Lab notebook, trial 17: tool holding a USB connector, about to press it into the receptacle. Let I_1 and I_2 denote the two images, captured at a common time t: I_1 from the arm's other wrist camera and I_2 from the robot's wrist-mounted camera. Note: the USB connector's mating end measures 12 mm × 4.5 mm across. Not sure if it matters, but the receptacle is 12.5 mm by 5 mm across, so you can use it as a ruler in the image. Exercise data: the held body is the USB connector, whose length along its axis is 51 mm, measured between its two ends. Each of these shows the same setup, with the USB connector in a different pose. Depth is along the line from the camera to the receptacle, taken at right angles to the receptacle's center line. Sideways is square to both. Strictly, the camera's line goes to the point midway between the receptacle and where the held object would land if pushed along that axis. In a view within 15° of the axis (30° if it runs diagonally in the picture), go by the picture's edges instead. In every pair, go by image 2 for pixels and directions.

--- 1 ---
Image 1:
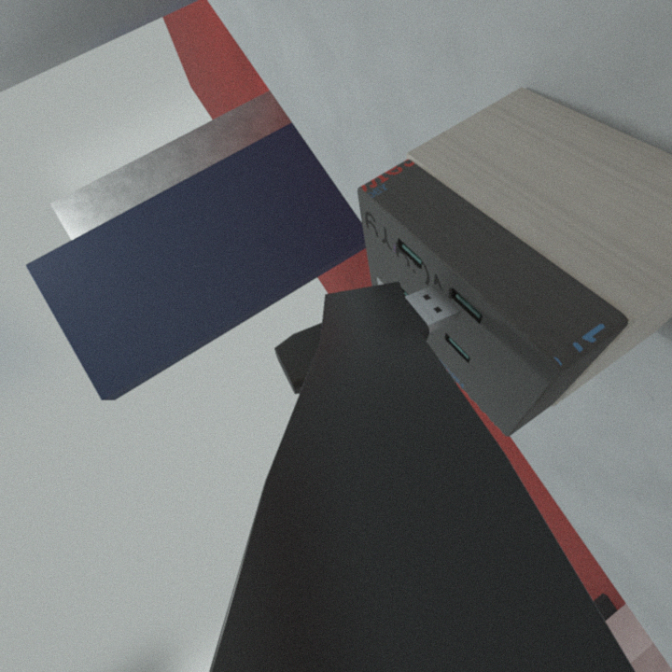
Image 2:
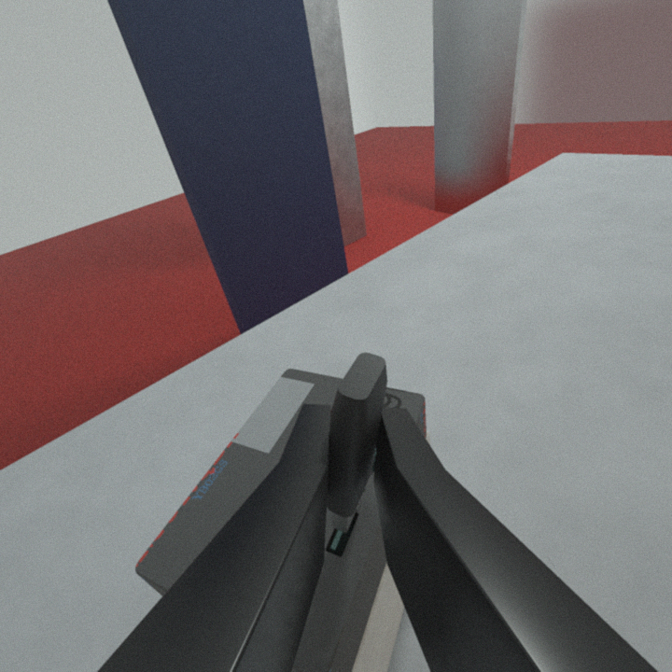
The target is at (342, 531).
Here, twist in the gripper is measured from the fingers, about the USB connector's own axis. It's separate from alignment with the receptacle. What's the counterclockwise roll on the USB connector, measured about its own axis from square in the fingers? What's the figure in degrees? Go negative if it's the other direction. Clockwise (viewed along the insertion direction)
-23

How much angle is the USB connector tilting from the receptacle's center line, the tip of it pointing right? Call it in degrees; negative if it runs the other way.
-11

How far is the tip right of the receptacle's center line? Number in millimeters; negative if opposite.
2.9

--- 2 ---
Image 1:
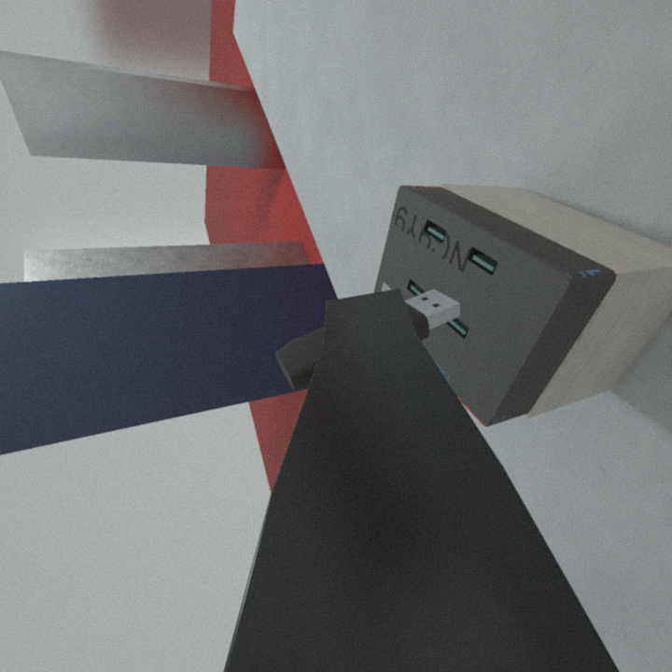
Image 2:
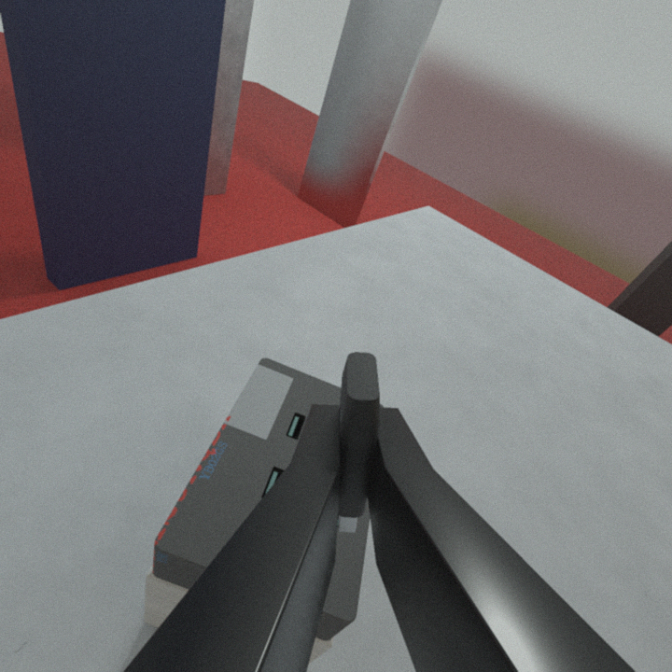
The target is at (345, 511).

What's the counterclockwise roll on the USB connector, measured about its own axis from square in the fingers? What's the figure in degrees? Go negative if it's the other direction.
0

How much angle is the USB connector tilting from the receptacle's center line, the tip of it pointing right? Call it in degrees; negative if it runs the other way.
16

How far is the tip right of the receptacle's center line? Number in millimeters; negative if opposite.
-8.3

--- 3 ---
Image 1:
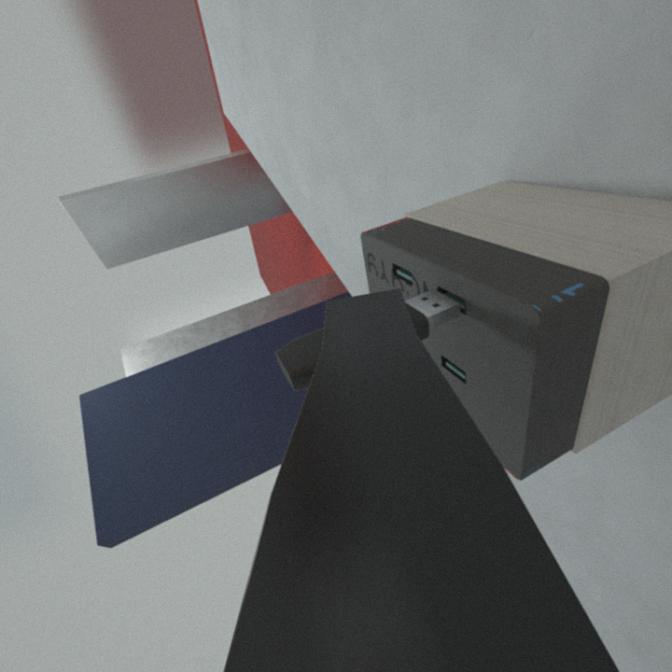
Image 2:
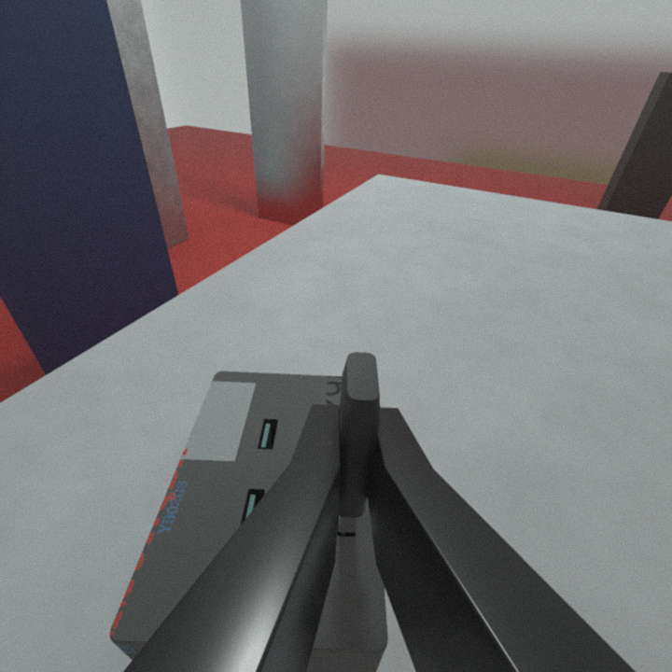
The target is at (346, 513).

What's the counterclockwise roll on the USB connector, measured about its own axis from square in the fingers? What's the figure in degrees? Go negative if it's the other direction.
0

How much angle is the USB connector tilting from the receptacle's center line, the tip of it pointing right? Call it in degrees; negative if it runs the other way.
0

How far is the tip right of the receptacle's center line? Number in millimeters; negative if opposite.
0.0

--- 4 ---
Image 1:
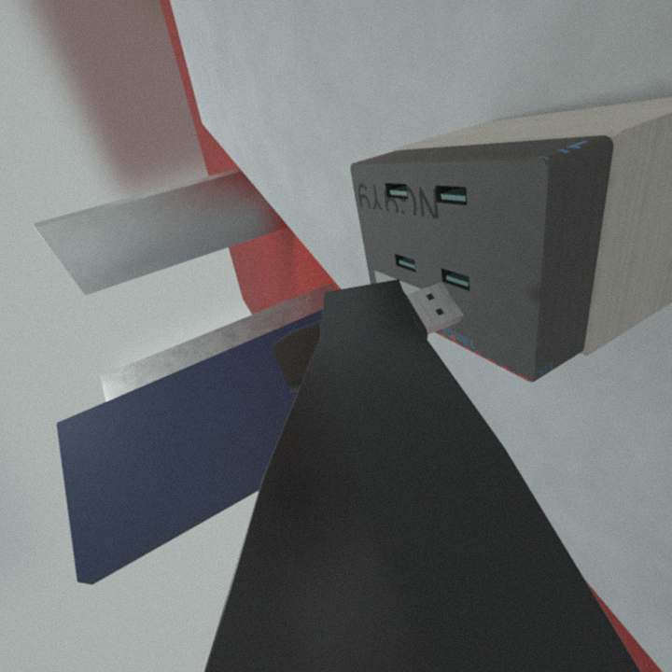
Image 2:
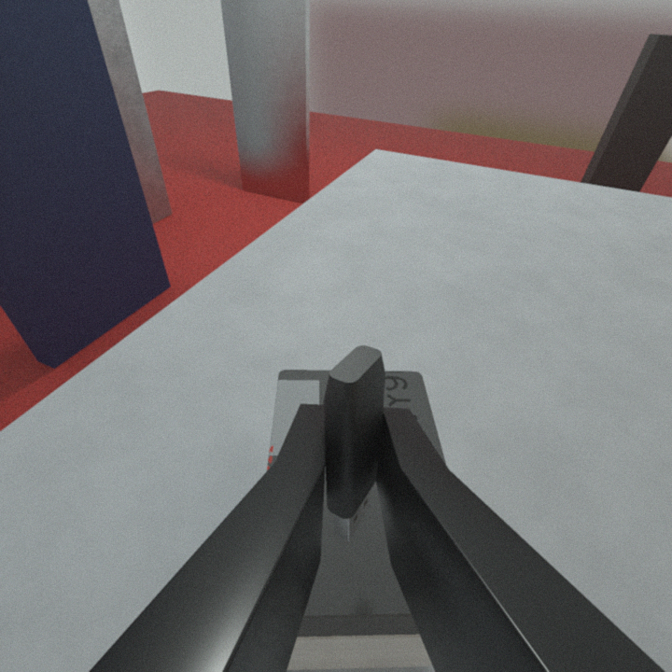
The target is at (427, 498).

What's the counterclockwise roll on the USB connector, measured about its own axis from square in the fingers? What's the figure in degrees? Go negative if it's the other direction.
-31

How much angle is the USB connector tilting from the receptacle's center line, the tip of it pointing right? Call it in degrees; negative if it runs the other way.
7

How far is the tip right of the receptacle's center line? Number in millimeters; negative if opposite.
-18.1

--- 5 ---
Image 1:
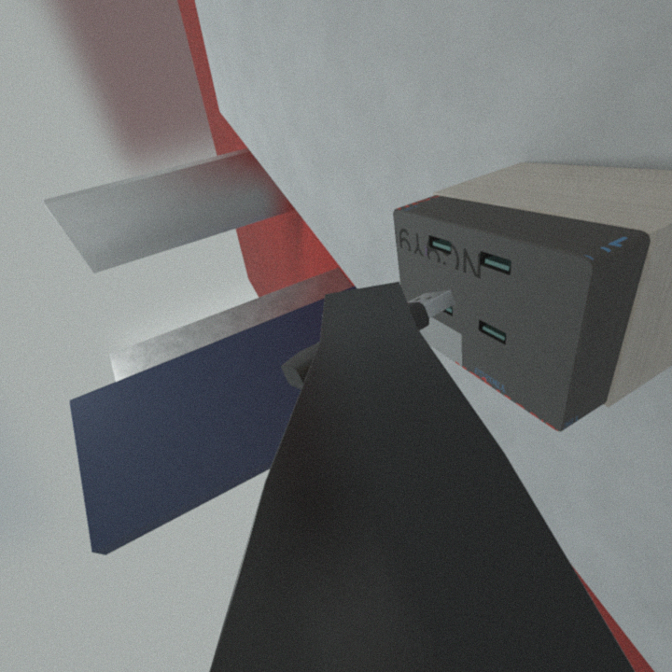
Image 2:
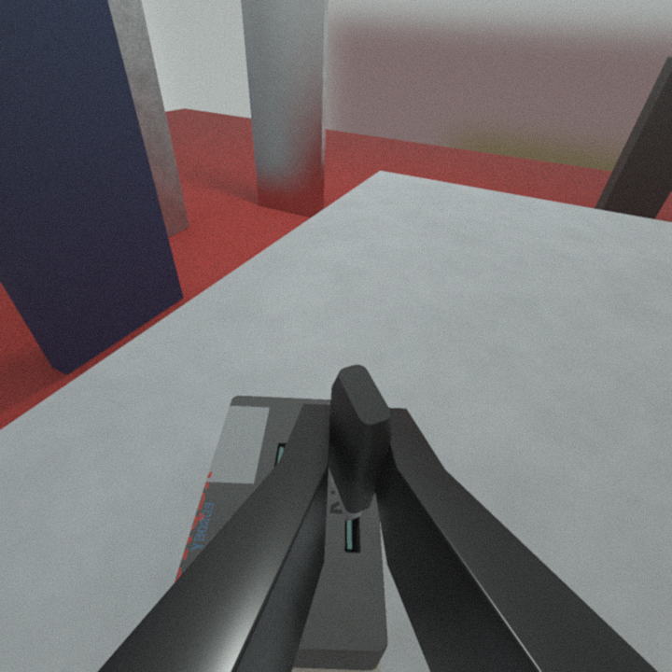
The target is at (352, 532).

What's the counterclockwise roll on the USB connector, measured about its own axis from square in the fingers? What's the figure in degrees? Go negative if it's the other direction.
23

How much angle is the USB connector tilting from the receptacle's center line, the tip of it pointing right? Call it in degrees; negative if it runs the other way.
-1

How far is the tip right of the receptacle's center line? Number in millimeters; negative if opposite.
-3.5

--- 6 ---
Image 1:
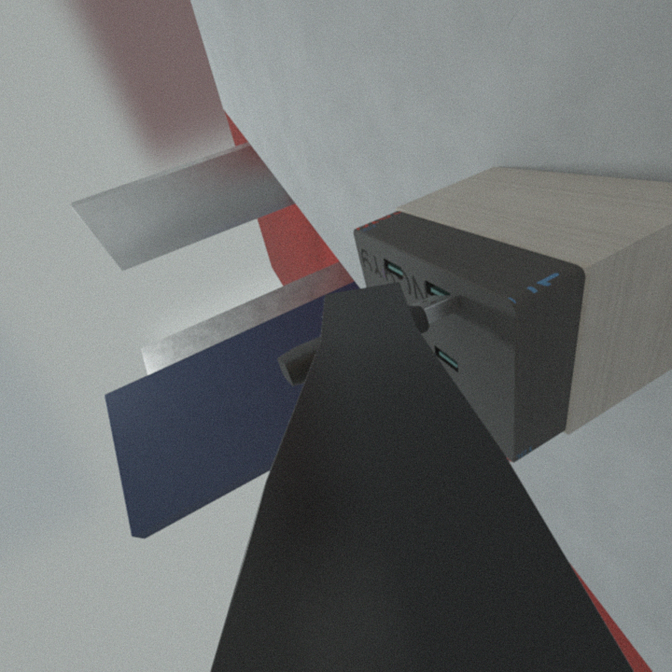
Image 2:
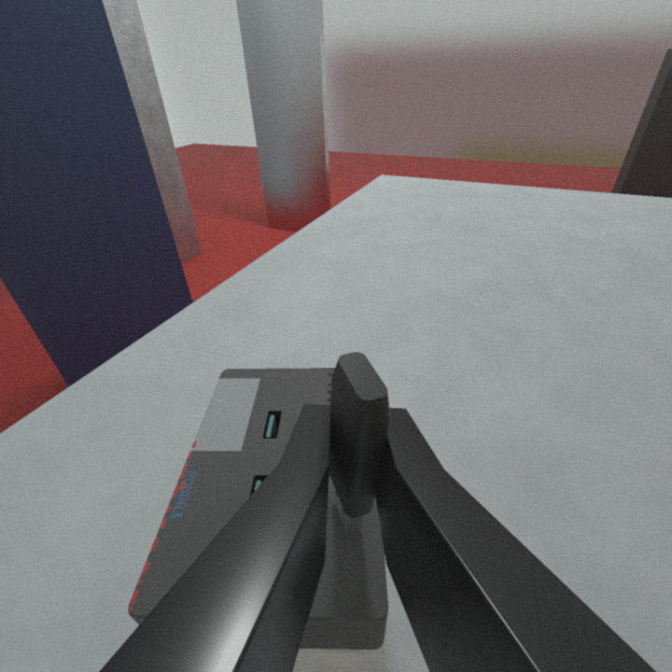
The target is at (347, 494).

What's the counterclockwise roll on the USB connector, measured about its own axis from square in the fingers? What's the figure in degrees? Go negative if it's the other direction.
22

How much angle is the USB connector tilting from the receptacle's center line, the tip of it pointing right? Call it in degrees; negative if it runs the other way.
-4

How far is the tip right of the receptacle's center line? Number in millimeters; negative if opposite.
-0.6
